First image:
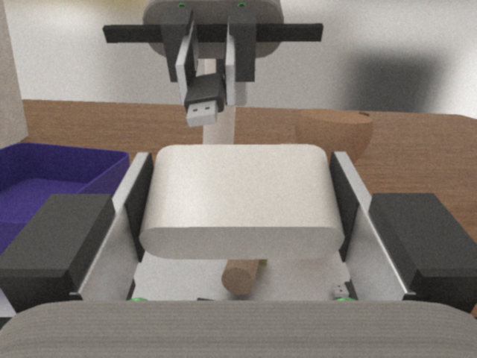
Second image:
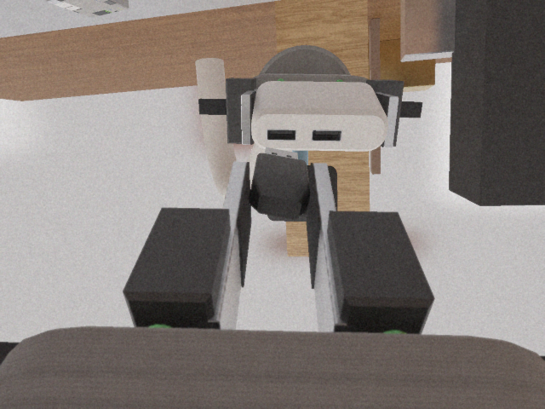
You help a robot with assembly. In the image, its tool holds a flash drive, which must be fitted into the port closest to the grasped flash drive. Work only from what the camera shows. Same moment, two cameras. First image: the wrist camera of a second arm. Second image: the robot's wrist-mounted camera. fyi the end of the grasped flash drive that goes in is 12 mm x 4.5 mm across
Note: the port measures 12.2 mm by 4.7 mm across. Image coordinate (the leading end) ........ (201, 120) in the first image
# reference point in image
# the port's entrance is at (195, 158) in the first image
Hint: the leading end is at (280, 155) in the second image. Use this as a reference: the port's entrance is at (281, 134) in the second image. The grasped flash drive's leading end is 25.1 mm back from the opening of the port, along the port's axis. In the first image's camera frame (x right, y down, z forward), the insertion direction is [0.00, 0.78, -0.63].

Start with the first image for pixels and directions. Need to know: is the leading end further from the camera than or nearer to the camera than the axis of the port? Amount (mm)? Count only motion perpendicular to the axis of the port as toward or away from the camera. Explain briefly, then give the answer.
The first image: leading end at (201, 120), port at (195, 158)
The second image: leading end at (280, 155), port at (281, 134)
Let g be the gap along the axis, d the offset away from the first image's camera, and s the offset to the right in the first image
s ≈ 0.7 mm
In the first image it looks 15.5 mm out along the axis: 0.74 g - 0.67 d = 15.5
In the second image it looks 7.4 mm out along the axis: 0.46 g - 0.87 d - 0.16 s = 7.4
Solving: g = 25.2 mm, d = 4.7 mm
=> 4.7 mm further
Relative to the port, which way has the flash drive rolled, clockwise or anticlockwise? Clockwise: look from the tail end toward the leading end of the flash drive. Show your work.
Across its leading end, its midline runs from (187, 123) to (215, 118)
Matched to the port, that would run from (186, 120) to (216, 120)
So it's rolled about 10° clockwise
=> Clockwise
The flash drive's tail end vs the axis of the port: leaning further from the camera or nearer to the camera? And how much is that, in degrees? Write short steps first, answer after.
Leading end at (201, 120)
30 mm back along its center line: (206, 89)
If it were straight, that would be at (206, 78)
The difference has a component of 10.1 px further from the camera
At about 1.78 px/mm, that's 10.1 / 1.78 = 5.7 mm
Its tail end leans asin(5.7 / 30) = 11° that way, so its leading end points nearer to the camera
=> 11 degrees further
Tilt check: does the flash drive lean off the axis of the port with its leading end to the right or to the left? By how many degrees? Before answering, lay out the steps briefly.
Leading end at (201, 120)
30 mm back along its center line: (206, 89)
If it were straight, that would be at (206, 78)
The difference has a component of 2.0 px to the right
At about 2.12 px/mm, that's 2.0 / 2.12 = 0.9 mm
Its tail end leans asin(0.9 / 30) = 2° that way, so its leading end points to the left
=> 2 degrees left
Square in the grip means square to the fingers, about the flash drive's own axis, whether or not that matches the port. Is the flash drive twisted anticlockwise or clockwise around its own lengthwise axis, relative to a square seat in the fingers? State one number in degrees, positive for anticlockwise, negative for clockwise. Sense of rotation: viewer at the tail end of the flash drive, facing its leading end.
-10
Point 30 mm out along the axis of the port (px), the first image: (201, 103)
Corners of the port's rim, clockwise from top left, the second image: (267, 129), (295, 130), (295, 140), (267, 139)
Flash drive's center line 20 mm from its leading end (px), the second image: (280, 176)
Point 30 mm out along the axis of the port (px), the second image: (280, 173)
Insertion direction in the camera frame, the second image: [0.03, -0.62, 0.79]
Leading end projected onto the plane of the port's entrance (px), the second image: (281, 124)
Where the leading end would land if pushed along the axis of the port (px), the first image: (196, 166)
